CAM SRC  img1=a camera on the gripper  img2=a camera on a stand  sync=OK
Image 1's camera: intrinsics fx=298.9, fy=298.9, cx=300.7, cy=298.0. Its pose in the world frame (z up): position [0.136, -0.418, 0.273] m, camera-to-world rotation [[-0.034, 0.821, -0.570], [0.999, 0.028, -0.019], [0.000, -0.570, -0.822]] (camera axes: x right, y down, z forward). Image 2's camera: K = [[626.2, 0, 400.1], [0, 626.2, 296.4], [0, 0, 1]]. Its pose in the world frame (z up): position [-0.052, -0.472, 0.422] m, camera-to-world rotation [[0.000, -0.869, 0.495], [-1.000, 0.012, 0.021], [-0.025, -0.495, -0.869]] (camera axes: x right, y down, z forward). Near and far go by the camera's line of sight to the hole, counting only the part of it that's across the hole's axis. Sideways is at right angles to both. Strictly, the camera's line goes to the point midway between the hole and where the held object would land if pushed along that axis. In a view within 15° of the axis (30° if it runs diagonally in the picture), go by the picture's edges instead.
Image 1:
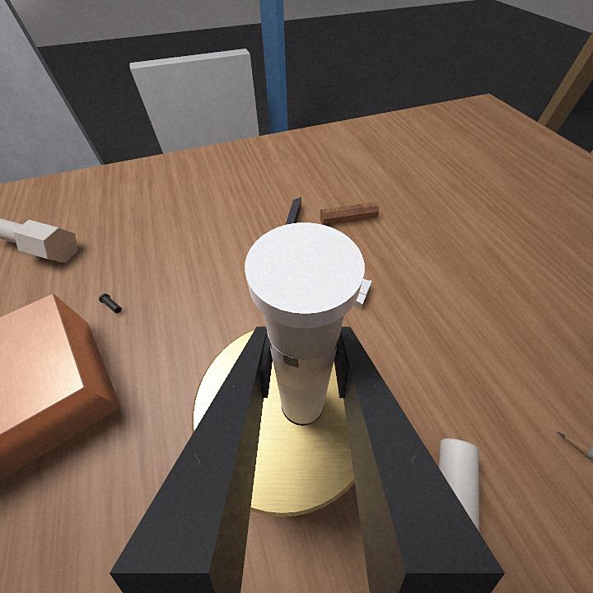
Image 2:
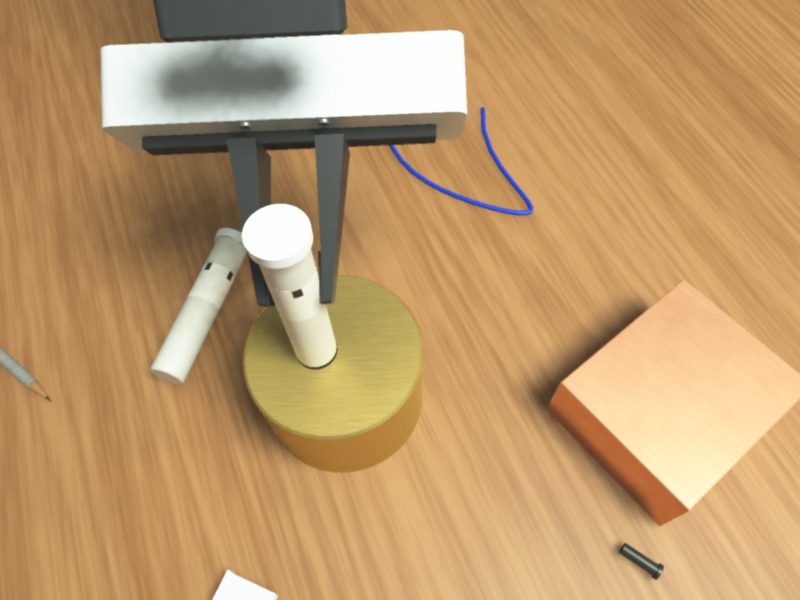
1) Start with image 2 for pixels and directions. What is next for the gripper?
It's lined up and straight, so guide it straight in.
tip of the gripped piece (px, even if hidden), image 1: (302, 401)
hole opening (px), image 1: (302, 402)
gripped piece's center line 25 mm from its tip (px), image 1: (302, 386)
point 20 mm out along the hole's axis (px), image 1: (302, 390)
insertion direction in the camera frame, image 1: [0.00, 0.57, 0.82]
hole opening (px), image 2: (316, 350)
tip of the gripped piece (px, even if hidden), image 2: (316, 348)
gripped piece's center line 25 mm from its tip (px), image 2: (309, 328)
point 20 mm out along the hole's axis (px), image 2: (311, 333)
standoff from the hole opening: 0.0018 m
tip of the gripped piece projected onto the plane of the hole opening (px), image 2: (316, 350)
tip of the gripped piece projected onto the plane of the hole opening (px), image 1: (302, 402)
